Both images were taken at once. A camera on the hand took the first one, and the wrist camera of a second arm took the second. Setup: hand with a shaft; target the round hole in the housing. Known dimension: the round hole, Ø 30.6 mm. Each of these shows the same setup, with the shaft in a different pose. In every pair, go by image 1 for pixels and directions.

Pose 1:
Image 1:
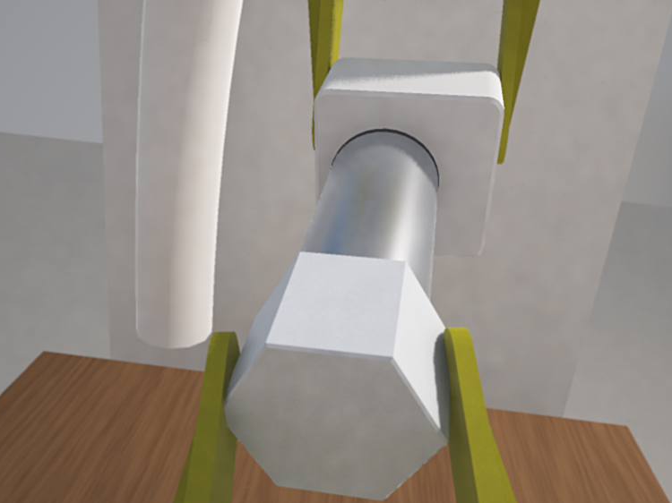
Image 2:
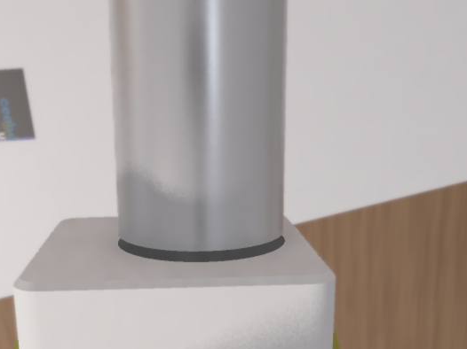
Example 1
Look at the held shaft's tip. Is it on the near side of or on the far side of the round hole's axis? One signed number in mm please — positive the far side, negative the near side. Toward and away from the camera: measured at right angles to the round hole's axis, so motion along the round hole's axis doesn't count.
0
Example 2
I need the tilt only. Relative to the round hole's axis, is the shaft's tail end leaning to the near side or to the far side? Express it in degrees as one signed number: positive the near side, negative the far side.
0
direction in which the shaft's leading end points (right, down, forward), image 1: [0.17, -0.55, 0.82]
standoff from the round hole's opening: 2 mm

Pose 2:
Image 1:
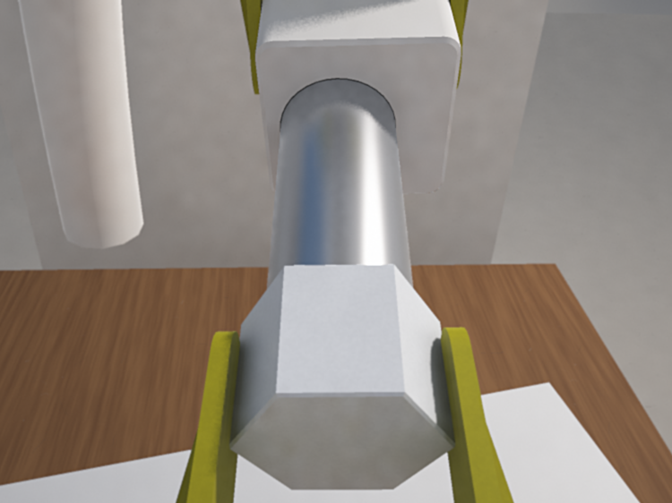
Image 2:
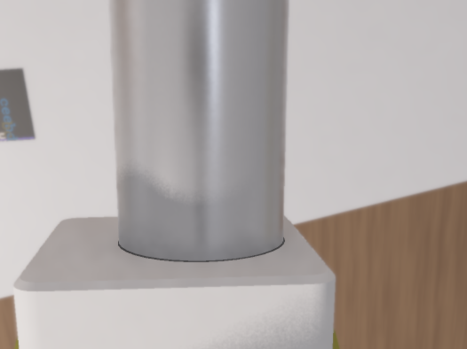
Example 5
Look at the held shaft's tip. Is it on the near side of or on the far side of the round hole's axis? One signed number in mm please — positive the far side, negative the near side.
0
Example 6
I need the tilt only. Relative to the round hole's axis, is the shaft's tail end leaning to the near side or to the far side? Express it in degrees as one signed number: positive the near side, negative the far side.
0
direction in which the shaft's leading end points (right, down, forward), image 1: [0.01, -0.74, 0.68]
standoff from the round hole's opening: 0 mm

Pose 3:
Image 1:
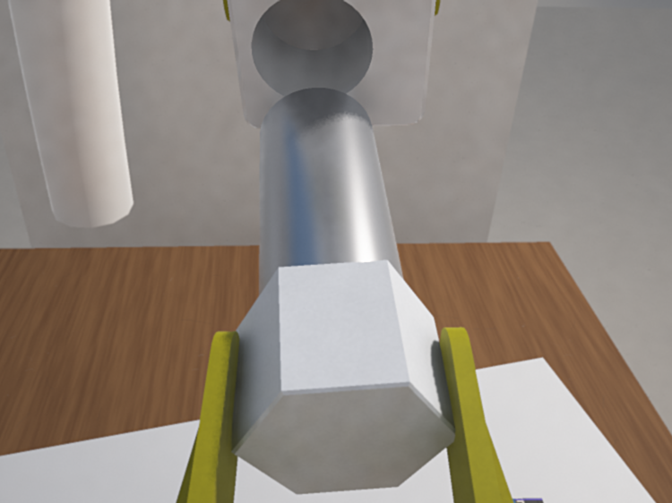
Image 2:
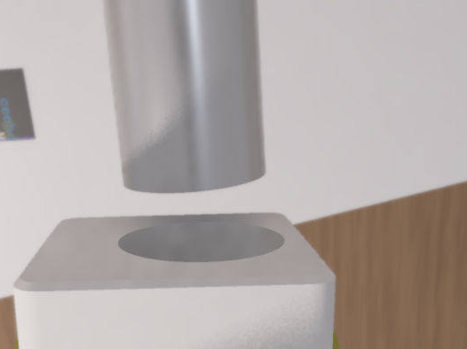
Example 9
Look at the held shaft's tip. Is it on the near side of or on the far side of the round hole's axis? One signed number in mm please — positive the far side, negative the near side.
20
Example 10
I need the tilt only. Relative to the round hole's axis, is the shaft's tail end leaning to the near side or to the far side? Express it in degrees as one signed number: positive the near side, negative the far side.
3
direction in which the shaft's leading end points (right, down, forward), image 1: [-0.06, -0.71, 0.70]
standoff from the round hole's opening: 9 mm
